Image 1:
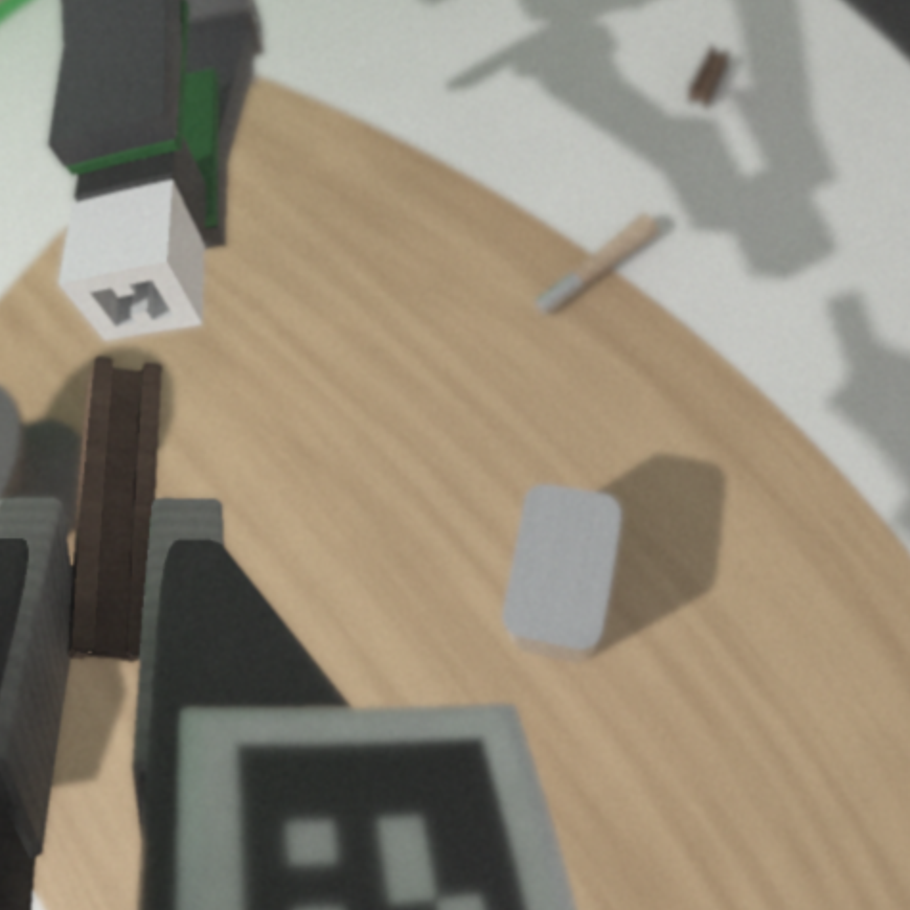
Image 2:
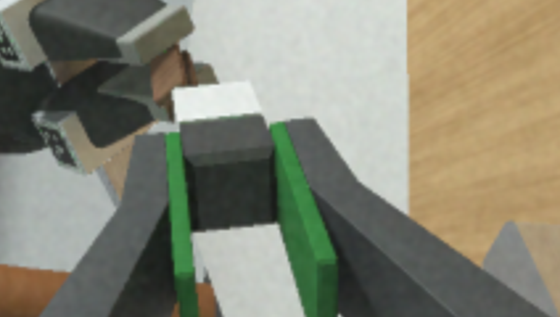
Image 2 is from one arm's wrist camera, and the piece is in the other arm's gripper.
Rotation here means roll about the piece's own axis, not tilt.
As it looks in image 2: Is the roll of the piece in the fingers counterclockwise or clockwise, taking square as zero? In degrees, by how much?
13.9 deg counterclockwise
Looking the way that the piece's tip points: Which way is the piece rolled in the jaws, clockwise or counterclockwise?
clockwise
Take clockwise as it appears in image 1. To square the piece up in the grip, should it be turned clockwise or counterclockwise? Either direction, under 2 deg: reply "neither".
counterclockwise
